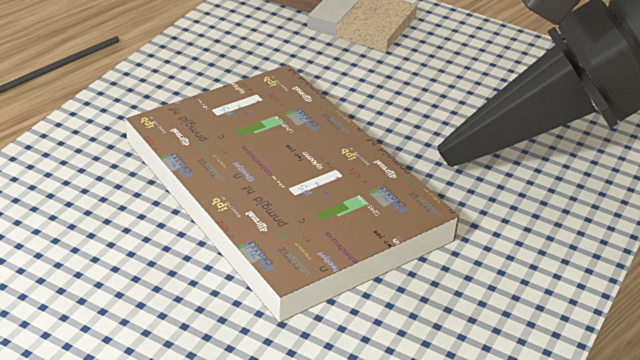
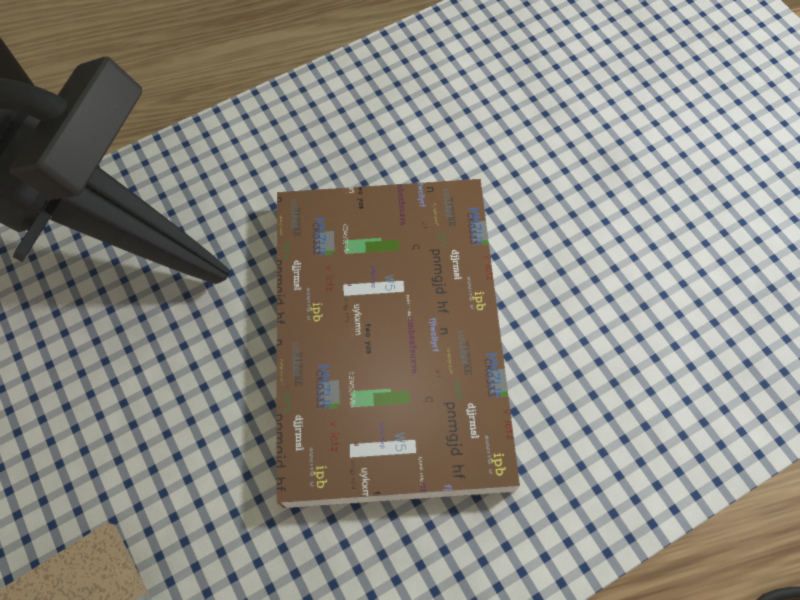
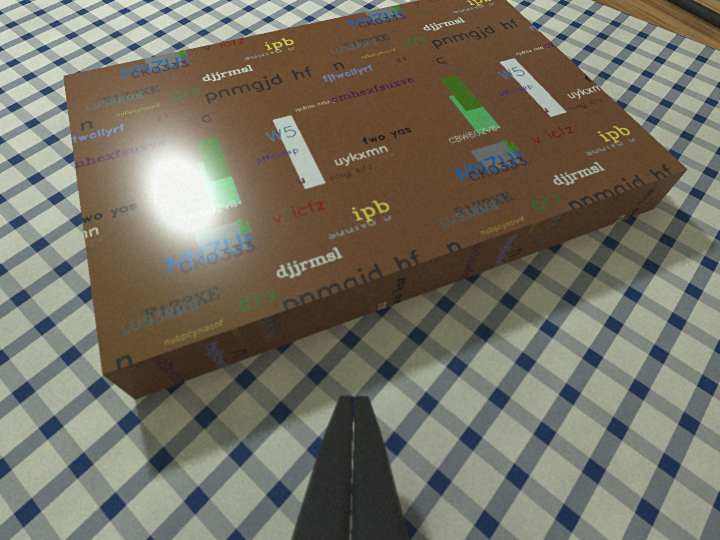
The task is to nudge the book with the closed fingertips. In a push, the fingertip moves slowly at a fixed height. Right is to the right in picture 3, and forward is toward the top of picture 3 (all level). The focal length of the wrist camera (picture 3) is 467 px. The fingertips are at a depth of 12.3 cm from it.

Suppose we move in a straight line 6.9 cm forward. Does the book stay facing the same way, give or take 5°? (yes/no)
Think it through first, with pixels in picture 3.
The push goes from (353, 419) to (353, 214).
In picture 3, it goes mostly up.
The center of mass is at (356, 141). Projected to the push's height, it's at (356, 132).
The push's line passes through the center of mass.
Pushing up, through the center of mass, slides it with almost no turn.
Answer: yes

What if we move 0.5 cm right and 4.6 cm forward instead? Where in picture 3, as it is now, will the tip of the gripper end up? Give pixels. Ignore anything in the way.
(369, 272)
